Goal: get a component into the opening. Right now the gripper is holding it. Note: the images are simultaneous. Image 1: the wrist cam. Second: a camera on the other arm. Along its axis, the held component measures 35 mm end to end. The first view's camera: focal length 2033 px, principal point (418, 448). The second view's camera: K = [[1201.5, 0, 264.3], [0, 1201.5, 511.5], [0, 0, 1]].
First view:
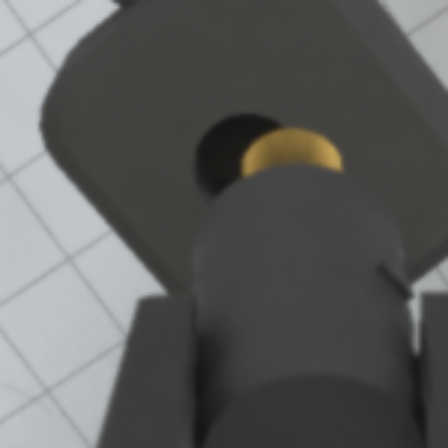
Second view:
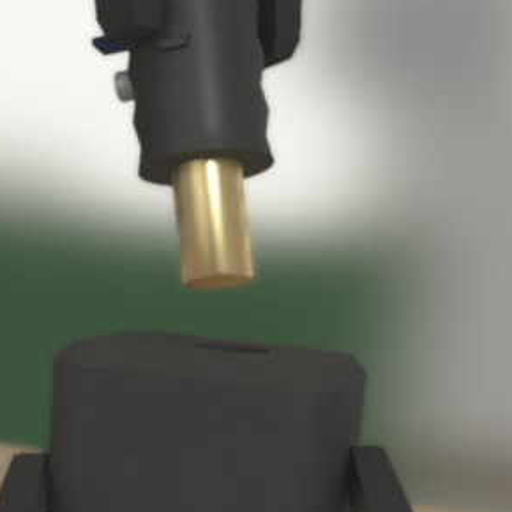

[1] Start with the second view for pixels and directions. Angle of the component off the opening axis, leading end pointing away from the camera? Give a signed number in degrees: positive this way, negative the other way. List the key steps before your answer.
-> If it were straight, the component would be seen about 88° from end-on
It's seen about 100° from end-on
Its tail end leans 100 - 88 = 12° away from the camera, so its leading end points towards the camera
Answer: -12

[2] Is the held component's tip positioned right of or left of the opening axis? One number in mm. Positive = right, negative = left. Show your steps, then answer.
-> Leading end at (218, 281), opening at (230, 348)
Gap along the axis ≈ 6.9 mm
Pushed straight in, it lands at (212, 349)
Its miss has a component of 17.5 px left
Scale that way ≈ 9.62 px/mm
Offset = 17.5 / 9.62 = 1.8 mm
Answer: -1.8

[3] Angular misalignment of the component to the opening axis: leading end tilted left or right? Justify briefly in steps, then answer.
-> Leading end at (218, 281)
20 mm back along its center line: (197, 84)
If it were straight, that would be at (234, 74)
The difference has a component of 36.6 px left
At about 10.08 px/mm, that's 36.6 / 10.08 = 3.6 mm
Its tail end leans asin(3.6 / 20) = 10° that way, so its leading end points right
Answer: right

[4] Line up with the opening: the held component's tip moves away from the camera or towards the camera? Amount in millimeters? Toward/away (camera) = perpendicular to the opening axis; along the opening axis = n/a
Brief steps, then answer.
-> The second view: leading end at (218, 281), opening at (230, 348)
The first view: leading end at (291, 171), opening at (248, 168)
Let g be the gap along the axis, d the offset away from the second view's camera, and s the offset to the right in the second view
s ≈ -1.8 mm
In the second view it looks 6.5 mm out along the axis: 1.0 g + 0.09 d = 6.5
In the first view it looks 0.1 mm out along the axis: 0.22 g + 0.82 d - 0.52 s = 0.1
Solving: g = 6.8 mm, d = -2.8 mm
Answer: away, 2.8 mm
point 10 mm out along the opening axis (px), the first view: (246, 200)
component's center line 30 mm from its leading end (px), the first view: (310, 418)
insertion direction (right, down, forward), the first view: [-0.07, -0.35, 0.93]
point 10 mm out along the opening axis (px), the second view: (238, 251)
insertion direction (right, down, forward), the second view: [-0.09, 0.97, 0.23]
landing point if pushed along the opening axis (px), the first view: (291, 151)
